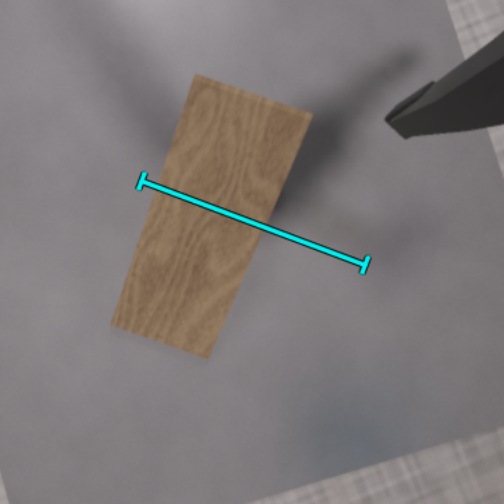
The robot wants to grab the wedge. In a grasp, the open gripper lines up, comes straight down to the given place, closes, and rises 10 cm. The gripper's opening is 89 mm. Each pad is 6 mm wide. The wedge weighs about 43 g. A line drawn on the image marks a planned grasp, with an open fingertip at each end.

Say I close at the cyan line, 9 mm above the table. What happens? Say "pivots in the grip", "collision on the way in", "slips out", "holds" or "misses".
holds
